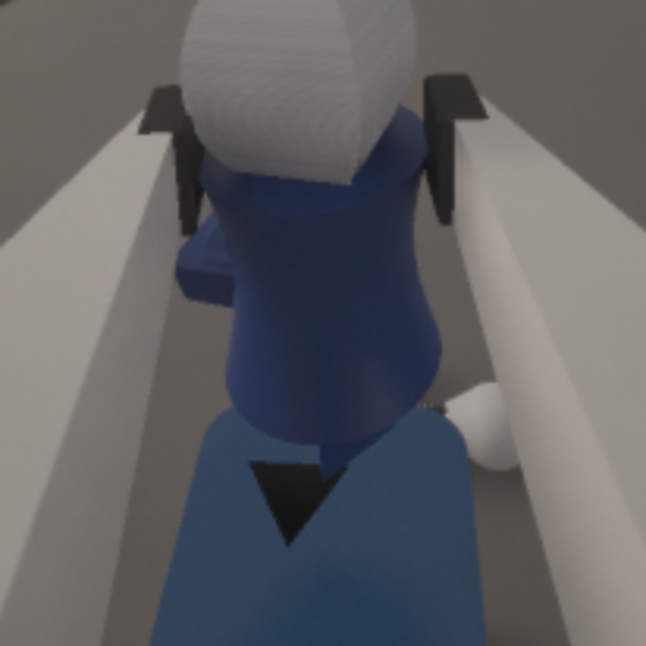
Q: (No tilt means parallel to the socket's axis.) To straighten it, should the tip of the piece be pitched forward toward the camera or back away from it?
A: The tip should be pitched back away from the camera.
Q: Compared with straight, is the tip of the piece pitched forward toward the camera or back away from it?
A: The tip is pitched forward toward the camera.
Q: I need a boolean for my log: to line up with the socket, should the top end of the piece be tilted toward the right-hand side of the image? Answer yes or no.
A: yes
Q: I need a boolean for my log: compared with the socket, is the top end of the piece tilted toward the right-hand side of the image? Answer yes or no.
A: no
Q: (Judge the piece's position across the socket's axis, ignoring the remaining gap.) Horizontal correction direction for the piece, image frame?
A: left
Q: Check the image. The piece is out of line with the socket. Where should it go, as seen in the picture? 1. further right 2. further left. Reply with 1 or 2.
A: 2
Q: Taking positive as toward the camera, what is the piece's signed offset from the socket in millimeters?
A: +7.2 mm
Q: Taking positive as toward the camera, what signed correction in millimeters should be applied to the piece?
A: -7.2 mm
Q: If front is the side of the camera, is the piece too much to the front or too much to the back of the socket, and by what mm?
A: Too much to the front, 7.2 mm.
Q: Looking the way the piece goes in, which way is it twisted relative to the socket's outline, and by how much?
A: Clockwise, 16°
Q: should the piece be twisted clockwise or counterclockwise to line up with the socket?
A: counterclockwise
